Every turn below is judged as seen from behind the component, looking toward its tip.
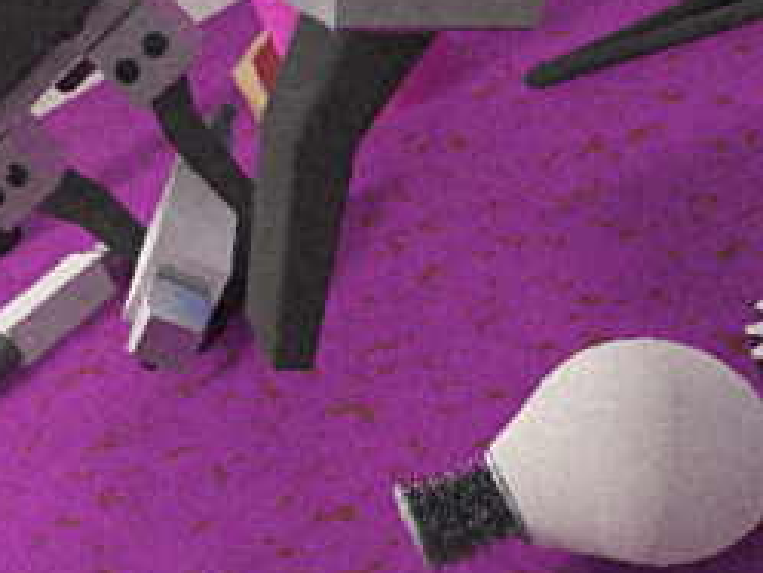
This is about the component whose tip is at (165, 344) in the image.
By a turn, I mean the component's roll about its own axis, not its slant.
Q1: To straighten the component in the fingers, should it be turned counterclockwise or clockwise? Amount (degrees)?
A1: Counterclockwise, 25°
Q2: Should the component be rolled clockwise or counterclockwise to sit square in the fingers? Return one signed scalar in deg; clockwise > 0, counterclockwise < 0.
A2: -25
